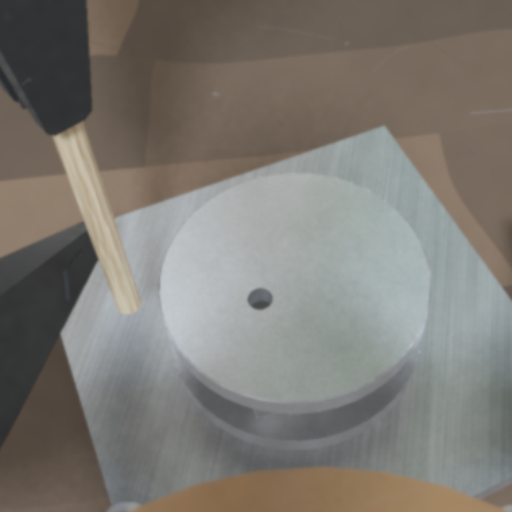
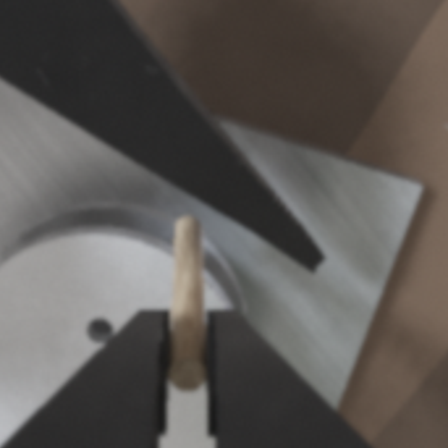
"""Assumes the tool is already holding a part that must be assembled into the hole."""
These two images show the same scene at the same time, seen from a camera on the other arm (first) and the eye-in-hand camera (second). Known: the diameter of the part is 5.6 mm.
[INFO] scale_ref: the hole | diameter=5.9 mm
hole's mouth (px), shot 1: (260, 298)
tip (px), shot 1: (128, 303)
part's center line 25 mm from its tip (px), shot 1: (104, 233)
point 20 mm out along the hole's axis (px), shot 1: (255, 247)
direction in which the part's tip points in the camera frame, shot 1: [0.02, 0.67, 0.74]
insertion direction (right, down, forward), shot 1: [-0.01, 0.63, 0.78]
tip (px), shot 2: (188, 229)
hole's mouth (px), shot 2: (100, 330)
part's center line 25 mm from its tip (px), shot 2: (188, 269)
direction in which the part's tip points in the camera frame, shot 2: [0.00, -0.33, 0.94]
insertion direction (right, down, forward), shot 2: [0.06, -0.31, 0.95]
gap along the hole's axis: 0.3 mm
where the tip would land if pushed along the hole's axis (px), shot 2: (188, 228)
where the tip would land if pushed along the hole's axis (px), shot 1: (129, 304)
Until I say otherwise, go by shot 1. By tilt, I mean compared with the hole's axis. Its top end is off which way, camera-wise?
Away from the camera.
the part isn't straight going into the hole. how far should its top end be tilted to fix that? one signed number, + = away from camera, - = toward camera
-4°
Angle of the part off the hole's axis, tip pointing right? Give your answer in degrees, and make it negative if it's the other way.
+1
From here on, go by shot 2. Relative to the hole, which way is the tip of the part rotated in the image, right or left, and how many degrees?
Left, 4 degrees
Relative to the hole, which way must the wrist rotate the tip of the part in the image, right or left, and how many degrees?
Right, 4 degrees
